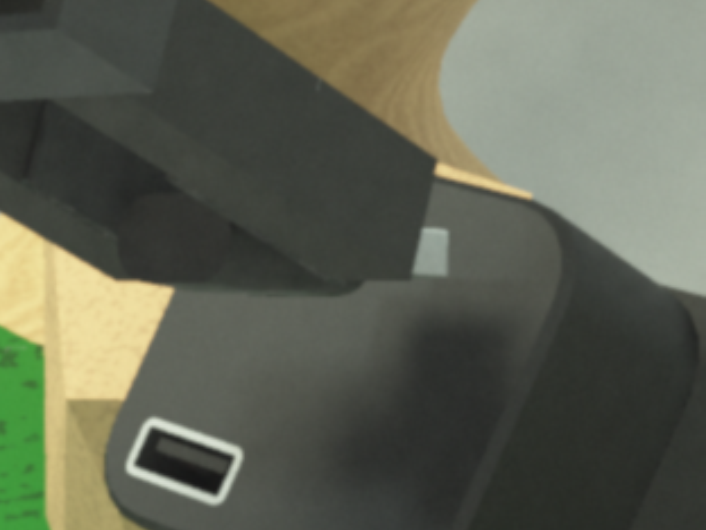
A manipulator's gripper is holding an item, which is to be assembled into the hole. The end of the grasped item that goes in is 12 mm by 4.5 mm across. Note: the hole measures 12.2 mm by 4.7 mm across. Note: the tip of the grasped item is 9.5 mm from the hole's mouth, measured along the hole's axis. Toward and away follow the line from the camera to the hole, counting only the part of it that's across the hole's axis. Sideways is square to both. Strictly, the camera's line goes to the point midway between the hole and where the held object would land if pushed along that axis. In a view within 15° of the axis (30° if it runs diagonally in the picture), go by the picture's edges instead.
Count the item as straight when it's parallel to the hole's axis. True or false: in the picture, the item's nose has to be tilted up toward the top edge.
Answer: False
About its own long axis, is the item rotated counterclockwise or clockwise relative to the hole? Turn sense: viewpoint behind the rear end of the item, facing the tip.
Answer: Counterclockwise
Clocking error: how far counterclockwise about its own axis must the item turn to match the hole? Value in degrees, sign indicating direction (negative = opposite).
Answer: -14
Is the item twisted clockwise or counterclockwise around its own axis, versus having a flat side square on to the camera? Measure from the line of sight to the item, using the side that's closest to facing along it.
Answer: Counterclockwise
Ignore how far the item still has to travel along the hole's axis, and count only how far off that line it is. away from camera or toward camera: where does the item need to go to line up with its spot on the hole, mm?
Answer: away from camera, 17.4 mm
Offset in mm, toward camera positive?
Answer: 17.4 mm
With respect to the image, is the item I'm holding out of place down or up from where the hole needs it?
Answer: up
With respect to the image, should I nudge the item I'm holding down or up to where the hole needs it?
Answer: down
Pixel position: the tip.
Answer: (397, 255)
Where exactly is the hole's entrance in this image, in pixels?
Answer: (183, 461)
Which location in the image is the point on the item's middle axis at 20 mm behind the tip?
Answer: (260, 244)
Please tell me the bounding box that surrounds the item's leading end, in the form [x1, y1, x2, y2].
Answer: [346, 230, 449, 279]
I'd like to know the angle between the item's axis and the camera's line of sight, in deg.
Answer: 38
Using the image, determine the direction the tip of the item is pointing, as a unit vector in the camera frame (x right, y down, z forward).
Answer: [0.78, 0.02, 0.63]
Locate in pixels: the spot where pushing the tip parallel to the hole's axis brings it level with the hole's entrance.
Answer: (450, 290)
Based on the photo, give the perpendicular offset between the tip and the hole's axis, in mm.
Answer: 33.0
